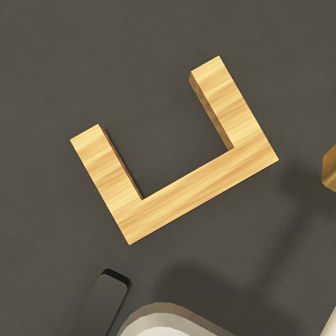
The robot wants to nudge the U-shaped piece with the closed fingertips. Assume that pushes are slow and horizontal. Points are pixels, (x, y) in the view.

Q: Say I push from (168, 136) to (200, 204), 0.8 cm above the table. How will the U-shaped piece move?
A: It slides along with almost no turn.
